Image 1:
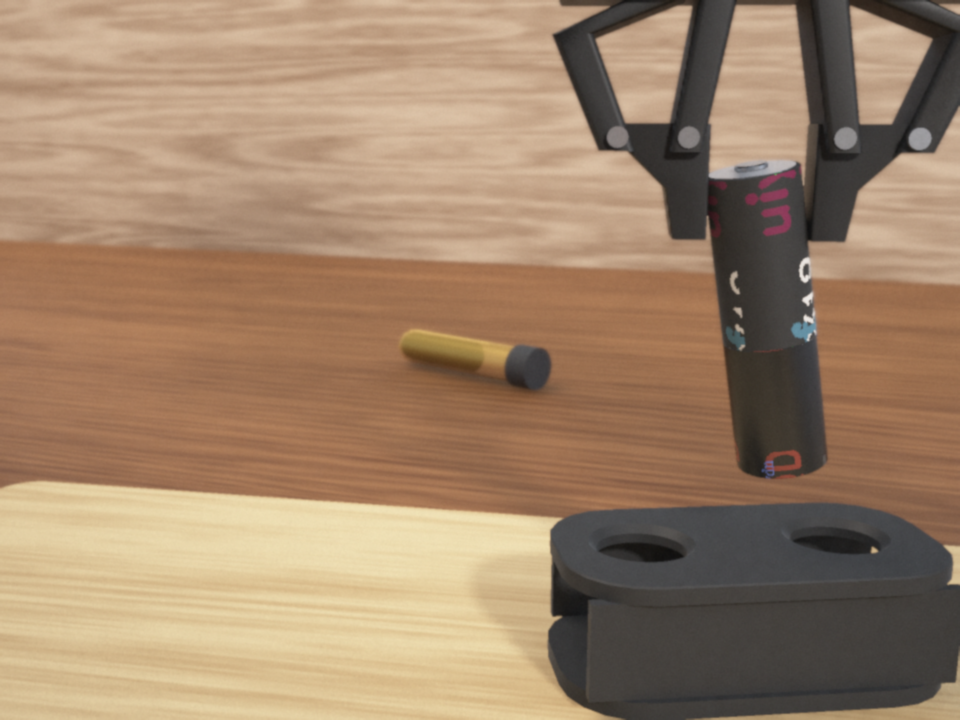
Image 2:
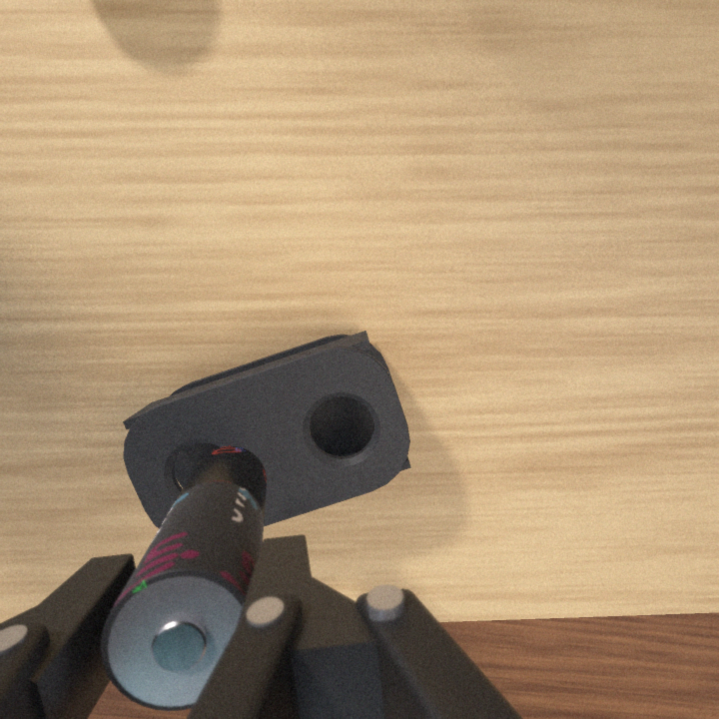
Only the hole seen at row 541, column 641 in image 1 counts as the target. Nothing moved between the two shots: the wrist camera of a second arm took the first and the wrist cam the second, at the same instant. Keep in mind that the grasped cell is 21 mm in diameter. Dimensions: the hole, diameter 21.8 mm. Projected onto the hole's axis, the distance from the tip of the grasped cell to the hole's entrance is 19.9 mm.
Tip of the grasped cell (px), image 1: [781, 461]
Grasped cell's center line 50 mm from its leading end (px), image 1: [760, 257]
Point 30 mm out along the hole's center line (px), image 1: [646, 421]
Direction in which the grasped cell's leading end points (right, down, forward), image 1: [0.17, 0.94, 0.28]
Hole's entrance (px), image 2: [341, 430]
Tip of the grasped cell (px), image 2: [229, 481]
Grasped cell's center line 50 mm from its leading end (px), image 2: [202, 570]
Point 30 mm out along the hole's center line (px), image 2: [339, 468]
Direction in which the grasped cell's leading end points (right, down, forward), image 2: [-0.19, -0.06, 0.98]
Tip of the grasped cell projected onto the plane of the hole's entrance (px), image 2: [245, 454]
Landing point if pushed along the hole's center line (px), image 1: [776, 540]
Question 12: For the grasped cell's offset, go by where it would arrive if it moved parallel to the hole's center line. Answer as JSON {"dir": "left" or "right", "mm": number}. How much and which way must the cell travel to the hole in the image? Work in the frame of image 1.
{"dir": "left", "mm": 31.8}
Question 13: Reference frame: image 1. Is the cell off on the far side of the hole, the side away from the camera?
Yes
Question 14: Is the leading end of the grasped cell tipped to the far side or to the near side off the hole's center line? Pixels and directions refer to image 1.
Far side
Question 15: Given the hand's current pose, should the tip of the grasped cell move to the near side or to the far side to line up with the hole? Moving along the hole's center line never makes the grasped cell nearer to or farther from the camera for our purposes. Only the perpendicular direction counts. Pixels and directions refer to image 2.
Near side
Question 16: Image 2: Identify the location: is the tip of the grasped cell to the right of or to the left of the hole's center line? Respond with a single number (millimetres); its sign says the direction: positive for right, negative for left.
-27.5
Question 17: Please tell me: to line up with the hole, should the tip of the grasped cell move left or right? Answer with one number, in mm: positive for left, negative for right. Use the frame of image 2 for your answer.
-27.5
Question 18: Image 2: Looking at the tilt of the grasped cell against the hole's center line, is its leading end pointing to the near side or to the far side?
Far side
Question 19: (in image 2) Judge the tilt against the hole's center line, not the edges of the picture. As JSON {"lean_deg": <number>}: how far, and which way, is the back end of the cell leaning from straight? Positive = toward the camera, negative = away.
{"lean_deg": 9.7}
